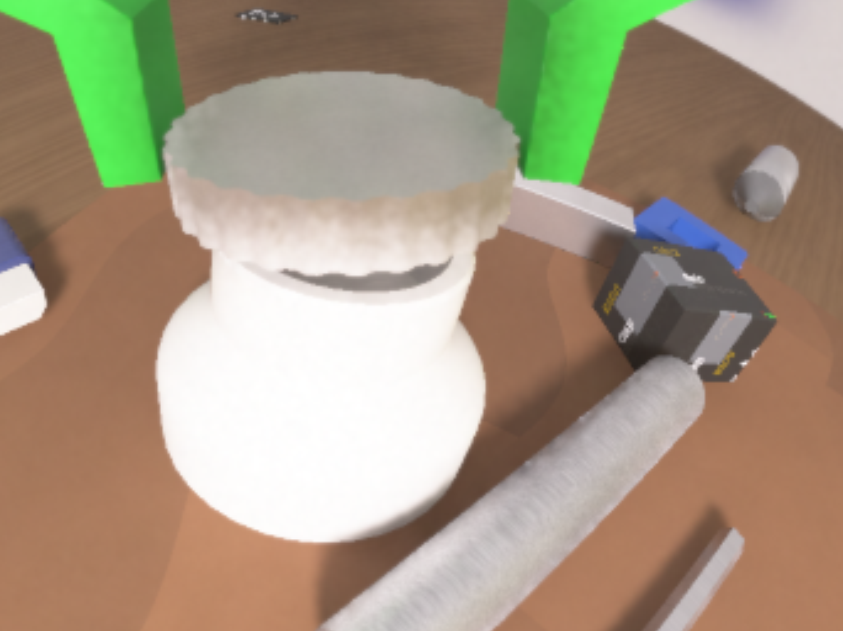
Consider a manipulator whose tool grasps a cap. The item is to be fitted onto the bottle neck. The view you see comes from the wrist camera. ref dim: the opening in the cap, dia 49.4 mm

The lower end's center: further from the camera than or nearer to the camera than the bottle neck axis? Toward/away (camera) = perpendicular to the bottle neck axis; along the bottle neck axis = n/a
Nearer
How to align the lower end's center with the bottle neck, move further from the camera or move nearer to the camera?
Further
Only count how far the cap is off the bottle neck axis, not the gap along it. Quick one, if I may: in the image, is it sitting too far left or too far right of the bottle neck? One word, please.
left
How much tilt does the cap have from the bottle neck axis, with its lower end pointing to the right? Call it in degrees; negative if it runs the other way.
8
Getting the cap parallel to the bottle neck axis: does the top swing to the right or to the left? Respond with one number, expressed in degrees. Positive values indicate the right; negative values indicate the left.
8
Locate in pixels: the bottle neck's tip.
(346, 227)
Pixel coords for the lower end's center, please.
(341, 184)
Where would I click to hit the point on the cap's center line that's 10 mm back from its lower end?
(341, 129)
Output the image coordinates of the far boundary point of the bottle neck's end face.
(354, 173)
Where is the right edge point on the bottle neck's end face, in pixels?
(471, 251)
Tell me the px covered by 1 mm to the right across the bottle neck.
5.7
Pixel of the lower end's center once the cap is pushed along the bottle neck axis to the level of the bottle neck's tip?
(332, 240)
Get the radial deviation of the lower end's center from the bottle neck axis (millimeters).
5.5
